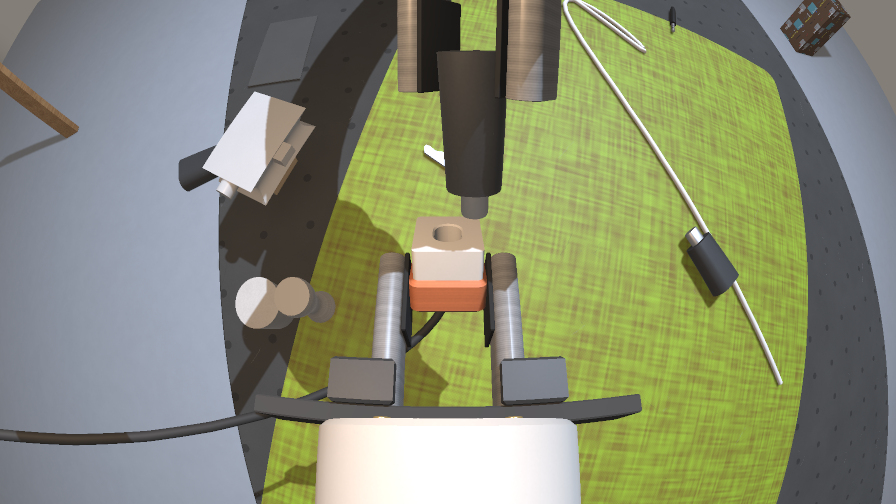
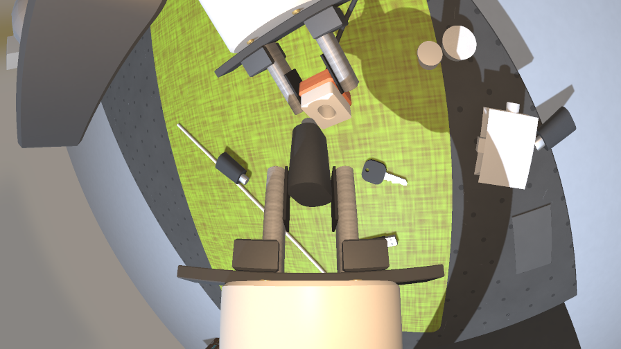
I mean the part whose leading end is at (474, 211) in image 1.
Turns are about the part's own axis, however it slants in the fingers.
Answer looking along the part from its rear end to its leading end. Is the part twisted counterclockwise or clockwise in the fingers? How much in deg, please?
Counterclockwise, 25.0 degrees
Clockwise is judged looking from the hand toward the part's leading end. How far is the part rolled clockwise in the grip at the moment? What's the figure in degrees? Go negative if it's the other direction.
-25.0
